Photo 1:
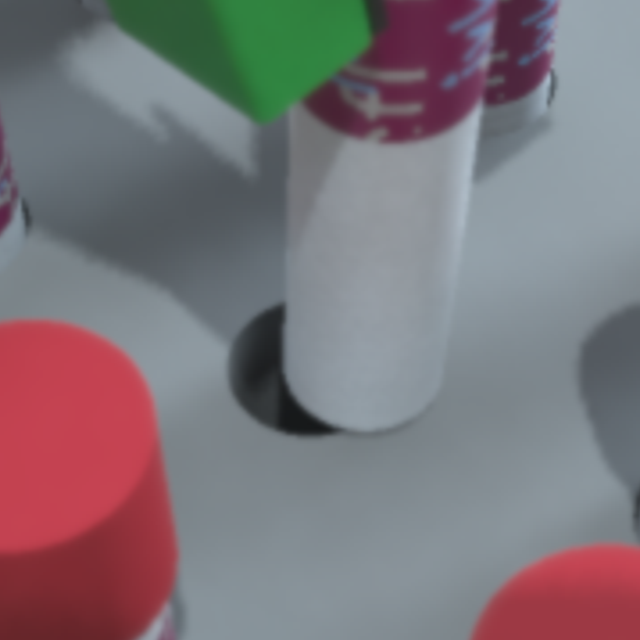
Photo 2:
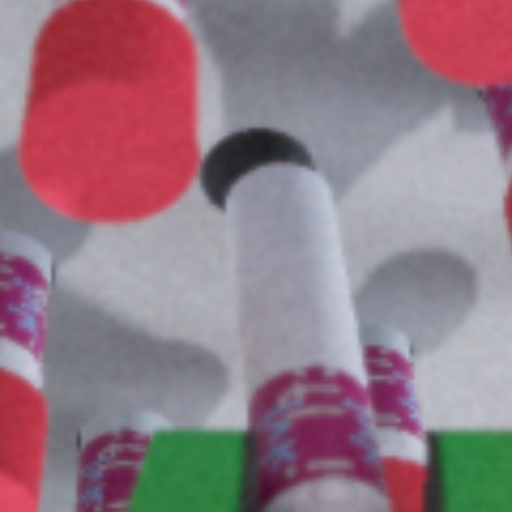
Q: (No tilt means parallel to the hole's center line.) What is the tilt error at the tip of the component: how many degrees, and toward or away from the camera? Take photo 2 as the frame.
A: 2° toward the camera
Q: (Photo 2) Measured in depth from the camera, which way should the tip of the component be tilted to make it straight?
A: Away from the camera
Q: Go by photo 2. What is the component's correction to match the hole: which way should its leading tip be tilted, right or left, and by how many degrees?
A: Right, 2 degrees
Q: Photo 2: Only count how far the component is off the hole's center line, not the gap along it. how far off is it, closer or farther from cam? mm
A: farther, 3.6 mm
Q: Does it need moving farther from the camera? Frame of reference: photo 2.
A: No.
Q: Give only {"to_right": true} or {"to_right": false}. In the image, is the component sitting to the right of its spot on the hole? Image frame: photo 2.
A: {"to_right": true}
